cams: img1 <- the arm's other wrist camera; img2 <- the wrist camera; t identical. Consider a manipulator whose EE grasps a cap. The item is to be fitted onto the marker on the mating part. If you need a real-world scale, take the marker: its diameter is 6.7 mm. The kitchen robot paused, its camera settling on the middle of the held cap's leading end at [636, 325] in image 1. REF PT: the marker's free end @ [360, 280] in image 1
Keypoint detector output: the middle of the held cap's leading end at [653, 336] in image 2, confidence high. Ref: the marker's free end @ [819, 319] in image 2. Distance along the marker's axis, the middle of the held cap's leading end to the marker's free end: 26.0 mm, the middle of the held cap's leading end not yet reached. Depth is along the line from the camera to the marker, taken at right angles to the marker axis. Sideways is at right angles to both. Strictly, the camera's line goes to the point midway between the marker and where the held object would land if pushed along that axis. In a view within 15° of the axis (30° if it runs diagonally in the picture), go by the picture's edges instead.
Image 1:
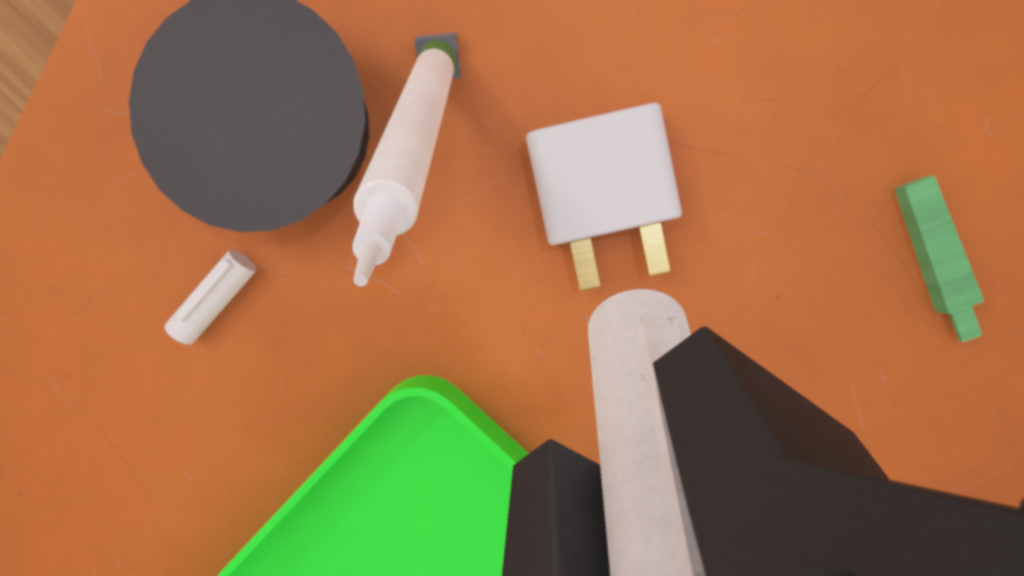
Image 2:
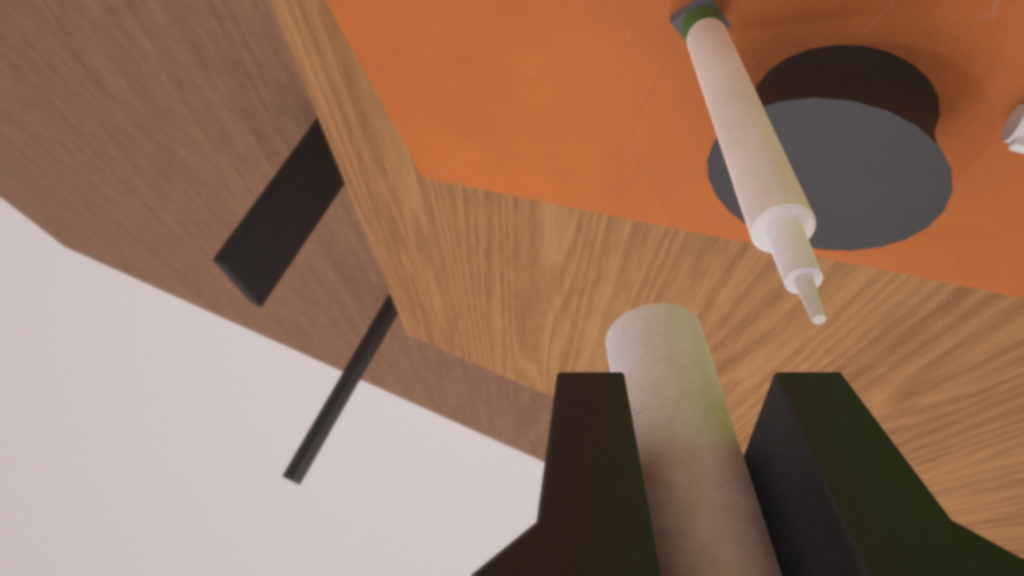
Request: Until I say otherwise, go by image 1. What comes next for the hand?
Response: Tilt the cap's rear end 4° towards the camera, pivoting on its leading end. Move the cap 35 mm left and 14 mm away from the camera. Then guide it straight on.
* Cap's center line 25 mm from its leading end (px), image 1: [675, 540]
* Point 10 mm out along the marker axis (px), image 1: [346, 320]
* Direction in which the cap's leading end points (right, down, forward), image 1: [0.03, -0.61, 0.79]
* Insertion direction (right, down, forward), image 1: [-0.01, -0.56, 0.83]
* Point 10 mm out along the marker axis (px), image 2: [838, 367]
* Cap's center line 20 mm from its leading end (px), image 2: [692, 503]
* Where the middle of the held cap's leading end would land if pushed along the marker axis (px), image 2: [636, 201]
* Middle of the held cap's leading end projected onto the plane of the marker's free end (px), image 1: [605, 214]
